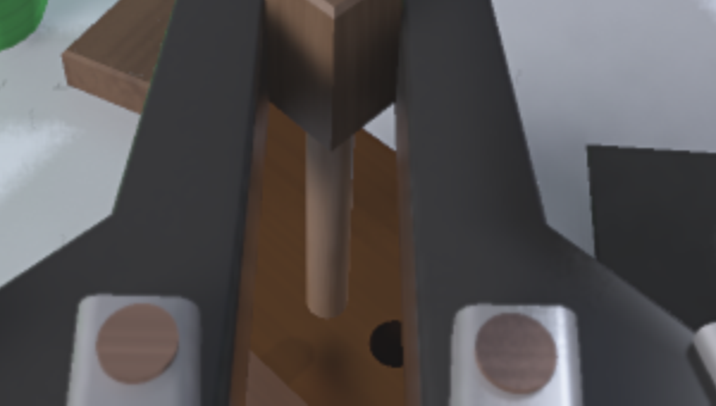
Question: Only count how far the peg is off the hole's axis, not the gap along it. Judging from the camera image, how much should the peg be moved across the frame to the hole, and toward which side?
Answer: 7 mm toward the right

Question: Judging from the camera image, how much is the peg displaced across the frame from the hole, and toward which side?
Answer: 7 mm toward the left

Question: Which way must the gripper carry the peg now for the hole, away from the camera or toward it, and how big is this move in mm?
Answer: Toward the camera, 2 mm.

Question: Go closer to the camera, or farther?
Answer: Closer.

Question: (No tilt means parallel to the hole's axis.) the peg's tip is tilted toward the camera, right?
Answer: no

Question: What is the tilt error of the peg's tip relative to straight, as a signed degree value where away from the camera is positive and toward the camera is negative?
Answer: +3.3°

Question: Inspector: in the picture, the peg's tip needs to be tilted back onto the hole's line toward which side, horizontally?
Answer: Right

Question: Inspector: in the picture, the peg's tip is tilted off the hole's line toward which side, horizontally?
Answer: Left
